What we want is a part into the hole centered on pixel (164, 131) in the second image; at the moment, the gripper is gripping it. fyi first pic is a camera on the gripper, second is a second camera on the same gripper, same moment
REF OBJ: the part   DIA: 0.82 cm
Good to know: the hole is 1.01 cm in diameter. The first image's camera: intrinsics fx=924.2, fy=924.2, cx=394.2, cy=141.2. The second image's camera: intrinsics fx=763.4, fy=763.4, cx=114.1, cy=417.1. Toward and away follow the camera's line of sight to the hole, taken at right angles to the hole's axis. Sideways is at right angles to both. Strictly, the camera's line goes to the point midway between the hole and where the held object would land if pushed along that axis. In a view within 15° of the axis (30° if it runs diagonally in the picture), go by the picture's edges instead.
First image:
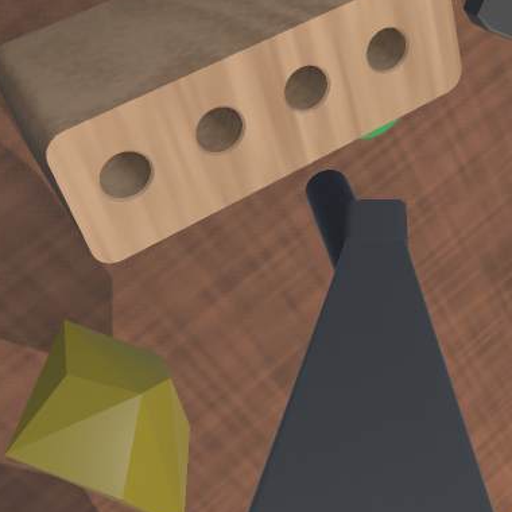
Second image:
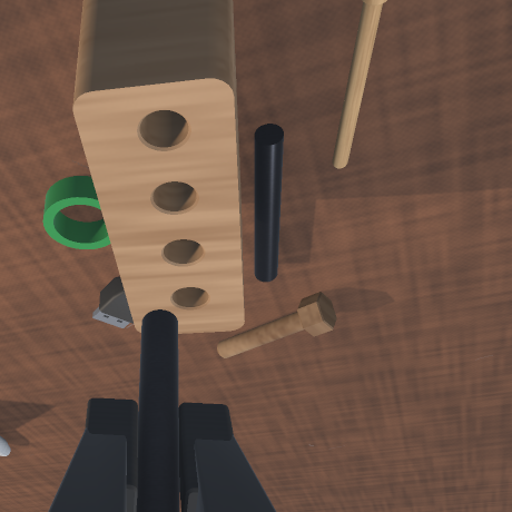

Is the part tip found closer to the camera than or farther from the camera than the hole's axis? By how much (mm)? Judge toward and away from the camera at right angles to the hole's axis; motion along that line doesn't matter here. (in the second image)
Farther, 29.0 mm
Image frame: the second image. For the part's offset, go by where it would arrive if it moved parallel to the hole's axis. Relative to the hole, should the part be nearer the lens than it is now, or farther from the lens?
Nearer
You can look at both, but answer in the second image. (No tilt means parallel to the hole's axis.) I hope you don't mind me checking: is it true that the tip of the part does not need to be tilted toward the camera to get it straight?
No
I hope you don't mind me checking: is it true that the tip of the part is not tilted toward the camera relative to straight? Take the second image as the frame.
Yes
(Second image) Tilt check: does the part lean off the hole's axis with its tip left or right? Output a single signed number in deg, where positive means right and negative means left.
0
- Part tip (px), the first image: (327, 188)
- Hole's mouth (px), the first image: (126, 176)
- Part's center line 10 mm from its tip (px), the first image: (339, 218)
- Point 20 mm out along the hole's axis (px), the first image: (162, 224)
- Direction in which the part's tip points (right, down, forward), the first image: [-0.28, -0.47, 0.84]
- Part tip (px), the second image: (159, 323)
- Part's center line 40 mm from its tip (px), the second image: (157, 463)
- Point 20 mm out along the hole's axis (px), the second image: (161, 207)
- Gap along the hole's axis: 28.3 mm
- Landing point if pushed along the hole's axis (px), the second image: (162, 223)
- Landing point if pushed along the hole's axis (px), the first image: (261, 128)
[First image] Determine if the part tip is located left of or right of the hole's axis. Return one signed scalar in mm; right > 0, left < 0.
26.1
